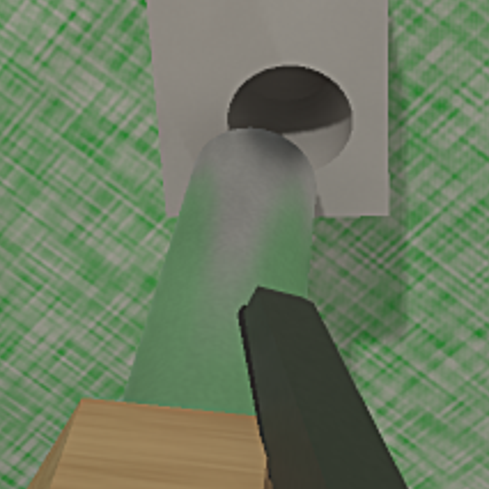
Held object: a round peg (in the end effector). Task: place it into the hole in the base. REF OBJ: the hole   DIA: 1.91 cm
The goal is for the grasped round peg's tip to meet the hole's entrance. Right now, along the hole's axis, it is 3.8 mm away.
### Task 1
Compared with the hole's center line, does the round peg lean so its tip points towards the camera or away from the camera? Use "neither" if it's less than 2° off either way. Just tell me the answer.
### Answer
neither
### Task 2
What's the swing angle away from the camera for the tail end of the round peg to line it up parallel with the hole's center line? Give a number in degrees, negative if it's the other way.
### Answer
1
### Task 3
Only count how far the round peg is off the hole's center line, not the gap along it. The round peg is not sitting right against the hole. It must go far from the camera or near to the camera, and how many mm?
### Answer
Near to the camera, by 7.6 mm.
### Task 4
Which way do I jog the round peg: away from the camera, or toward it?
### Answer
toward
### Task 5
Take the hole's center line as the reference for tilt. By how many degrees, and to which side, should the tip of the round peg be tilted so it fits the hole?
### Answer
6° to the left
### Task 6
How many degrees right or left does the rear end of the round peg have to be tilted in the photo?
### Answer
6° right.
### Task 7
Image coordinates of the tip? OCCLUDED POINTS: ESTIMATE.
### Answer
(254, 176)
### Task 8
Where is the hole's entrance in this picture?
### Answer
(289, 121)
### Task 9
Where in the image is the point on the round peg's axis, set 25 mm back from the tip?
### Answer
(236, 270)
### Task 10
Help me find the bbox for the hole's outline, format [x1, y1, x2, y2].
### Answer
[227, 65, 352, 174]
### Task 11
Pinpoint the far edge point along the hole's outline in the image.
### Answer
(291, 174)
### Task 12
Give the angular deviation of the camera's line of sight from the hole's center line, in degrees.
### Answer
28
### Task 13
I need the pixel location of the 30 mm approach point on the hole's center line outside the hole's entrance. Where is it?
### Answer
(297, 232)
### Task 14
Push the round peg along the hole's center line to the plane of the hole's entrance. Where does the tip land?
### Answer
(254, 164)
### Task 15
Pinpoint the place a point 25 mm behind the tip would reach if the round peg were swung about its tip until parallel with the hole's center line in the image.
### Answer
(255, 275)
